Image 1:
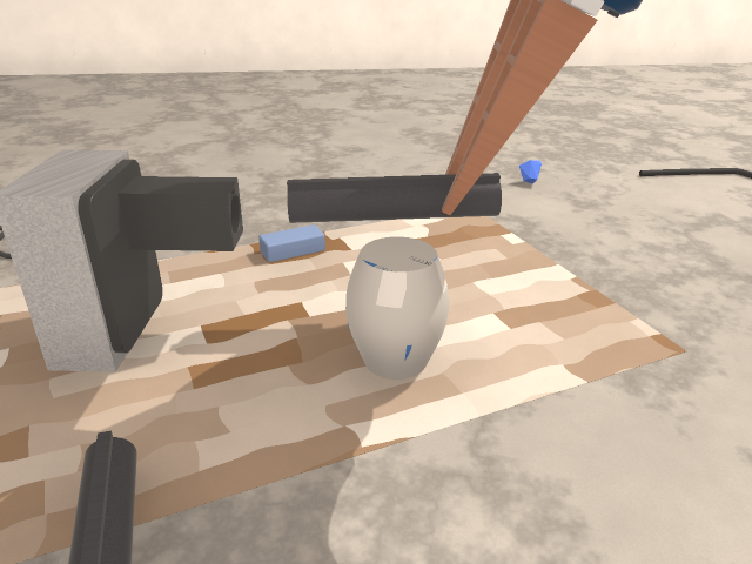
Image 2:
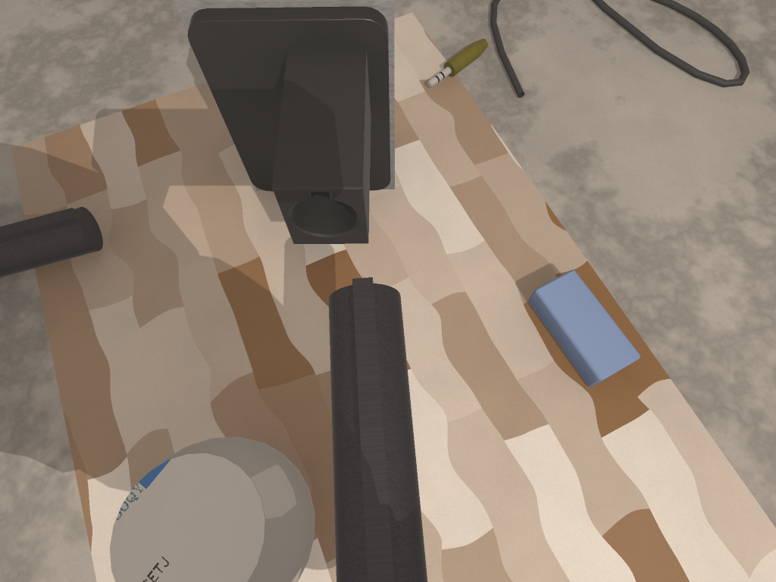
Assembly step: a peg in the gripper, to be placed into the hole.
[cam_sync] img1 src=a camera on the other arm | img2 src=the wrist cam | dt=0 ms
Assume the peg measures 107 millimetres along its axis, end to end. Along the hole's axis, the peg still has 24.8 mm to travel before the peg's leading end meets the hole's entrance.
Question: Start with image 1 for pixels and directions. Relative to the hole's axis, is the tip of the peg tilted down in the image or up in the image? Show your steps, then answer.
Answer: Tip at (289, 204)
50 mm back along its center line: (386, 201)
If it were straight, that would be at (387, 206)
The difference has a component of 4.8 px up in the image
At about 1.97 px/mm, that's 4.8 / 1.97 = 2.4 mm
Its back end leans asin(2.4 / 50) = 3° that way, so its tip points down in the image
=> down

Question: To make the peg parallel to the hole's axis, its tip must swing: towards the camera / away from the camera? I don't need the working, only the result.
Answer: away

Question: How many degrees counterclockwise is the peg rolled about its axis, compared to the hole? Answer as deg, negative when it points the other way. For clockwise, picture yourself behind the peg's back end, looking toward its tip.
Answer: -1

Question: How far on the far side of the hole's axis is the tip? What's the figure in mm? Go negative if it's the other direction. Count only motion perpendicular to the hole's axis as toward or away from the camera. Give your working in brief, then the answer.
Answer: Image 1: tip at (289, 204), hole at (235, 214)
Image 2: tip at (364, 299), hole at (324, 219)
Let g be the gap along the axis, d the offset away from image 1's camera, and s the offset downward in image 1
s ≈ -5.2 mm
In image 1 it looks 26.6 mm out along the axis: 0.97 g + 0.24 d = 26.6
In image 2 it looks 11.6 mm across the axis (right is positive): 0.97 d - 0.24 s = 11.6
Solving: g = 24.8 mm, d = 10.7 mm
=> +10.7
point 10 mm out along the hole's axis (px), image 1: (256, 214)
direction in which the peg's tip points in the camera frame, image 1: [-1.00, 0.04, -0.04]
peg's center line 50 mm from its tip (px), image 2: (377, 506)
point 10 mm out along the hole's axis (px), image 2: (322, 250)
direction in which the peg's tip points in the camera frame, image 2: [-0.08, -0.90, 0.42]
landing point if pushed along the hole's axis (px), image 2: (366, 217)
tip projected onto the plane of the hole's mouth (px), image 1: (240, 203)

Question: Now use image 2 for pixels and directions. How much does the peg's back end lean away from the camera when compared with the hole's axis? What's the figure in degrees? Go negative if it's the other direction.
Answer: -2

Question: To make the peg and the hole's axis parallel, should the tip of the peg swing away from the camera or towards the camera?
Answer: towards
